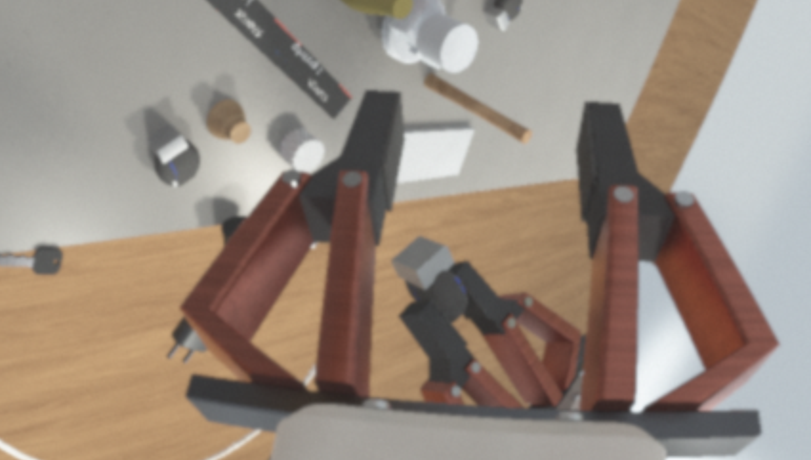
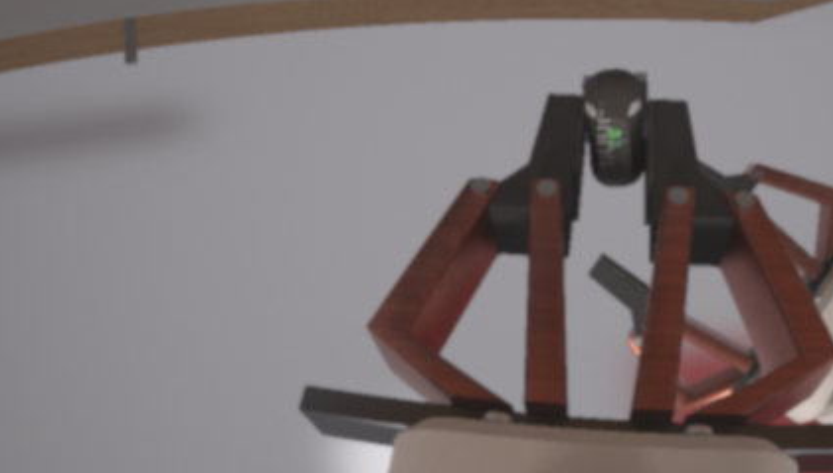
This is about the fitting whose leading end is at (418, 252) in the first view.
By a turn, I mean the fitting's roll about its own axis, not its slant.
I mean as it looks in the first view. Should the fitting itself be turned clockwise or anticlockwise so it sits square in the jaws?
Anticlockwise
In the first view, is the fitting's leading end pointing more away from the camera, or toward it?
Toward
